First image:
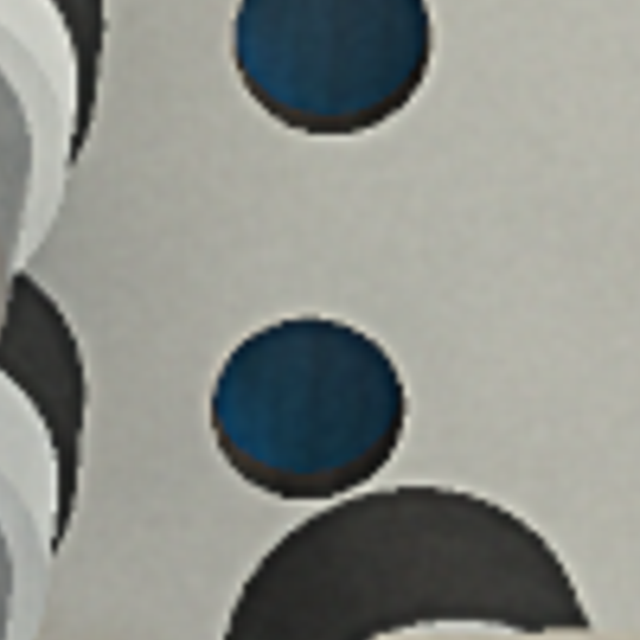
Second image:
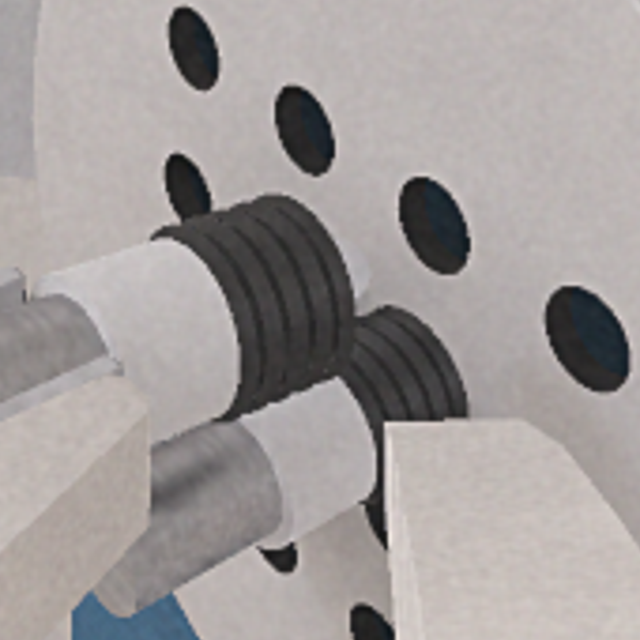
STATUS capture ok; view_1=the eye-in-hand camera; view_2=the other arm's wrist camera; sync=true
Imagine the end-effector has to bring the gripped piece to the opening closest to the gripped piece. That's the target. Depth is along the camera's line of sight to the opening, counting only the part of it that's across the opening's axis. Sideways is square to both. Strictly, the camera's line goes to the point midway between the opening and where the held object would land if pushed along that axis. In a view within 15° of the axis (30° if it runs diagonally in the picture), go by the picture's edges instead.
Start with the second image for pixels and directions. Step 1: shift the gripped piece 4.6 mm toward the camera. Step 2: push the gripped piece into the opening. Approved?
No. That move goes the wrong way. Swing the gripped piece's rear end 4° down in the image and 4° away from the camera, pivoting on its tip. Shift the gripped piece 4.6 mm away from the camera. Then guide it straight in.
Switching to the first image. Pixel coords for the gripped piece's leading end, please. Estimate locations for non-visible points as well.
(381, 588)
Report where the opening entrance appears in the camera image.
(308, 409)
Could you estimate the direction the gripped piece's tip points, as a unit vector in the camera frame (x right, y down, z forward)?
[-0.13, -0.21, 0.97]
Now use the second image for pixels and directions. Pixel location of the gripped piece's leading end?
(353, 265)
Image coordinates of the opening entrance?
(433, 226)
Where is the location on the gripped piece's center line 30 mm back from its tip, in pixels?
(45, 379)
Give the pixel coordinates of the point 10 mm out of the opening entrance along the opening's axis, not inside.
(351, 264)
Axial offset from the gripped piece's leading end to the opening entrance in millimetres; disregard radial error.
12.9 mm
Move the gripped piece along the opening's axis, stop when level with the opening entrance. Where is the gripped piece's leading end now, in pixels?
(461, 215)
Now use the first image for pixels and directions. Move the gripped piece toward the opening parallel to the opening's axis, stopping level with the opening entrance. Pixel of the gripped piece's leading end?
(368, 473)
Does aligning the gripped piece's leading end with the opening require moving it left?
Yes
